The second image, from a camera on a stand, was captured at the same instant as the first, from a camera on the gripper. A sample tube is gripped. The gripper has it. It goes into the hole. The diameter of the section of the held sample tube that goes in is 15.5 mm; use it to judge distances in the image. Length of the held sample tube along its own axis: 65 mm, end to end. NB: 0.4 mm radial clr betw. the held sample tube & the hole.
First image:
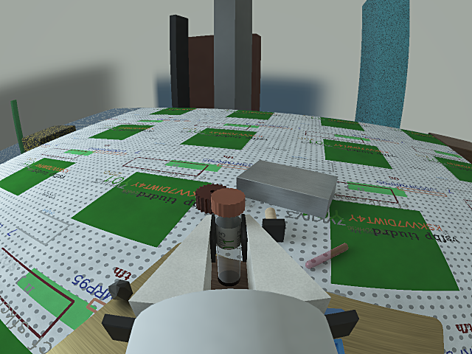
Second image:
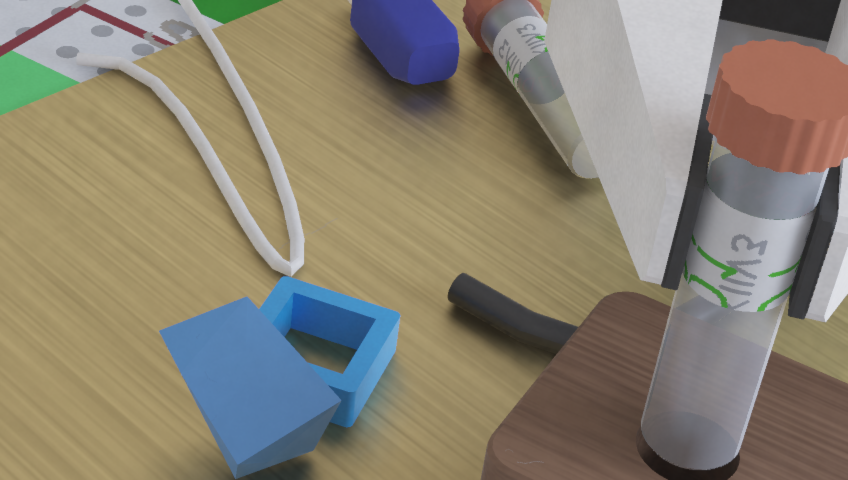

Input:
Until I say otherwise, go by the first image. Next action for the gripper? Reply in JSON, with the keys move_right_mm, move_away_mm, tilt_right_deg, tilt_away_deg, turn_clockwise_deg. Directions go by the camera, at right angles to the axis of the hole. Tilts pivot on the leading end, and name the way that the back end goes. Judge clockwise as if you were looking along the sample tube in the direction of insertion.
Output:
{"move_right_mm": -0.2, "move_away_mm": 0.0, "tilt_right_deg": 0, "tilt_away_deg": 0, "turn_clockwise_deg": 0}
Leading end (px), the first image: (229, 276)
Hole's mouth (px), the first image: (229, 278)
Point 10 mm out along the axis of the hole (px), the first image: (228, 268)
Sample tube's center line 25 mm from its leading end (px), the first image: (228, 250)
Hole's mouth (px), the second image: (687, 448)
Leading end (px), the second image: (689, 437)
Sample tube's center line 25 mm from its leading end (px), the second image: (725, 314)
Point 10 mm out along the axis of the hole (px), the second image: (701, 401)
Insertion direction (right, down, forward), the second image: [-0.11, 0.78, 0.61]
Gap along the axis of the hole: 2.3 mm
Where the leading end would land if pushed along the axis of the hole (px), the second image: (686, 447)
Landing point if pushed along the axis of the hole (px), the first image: (229, 278)
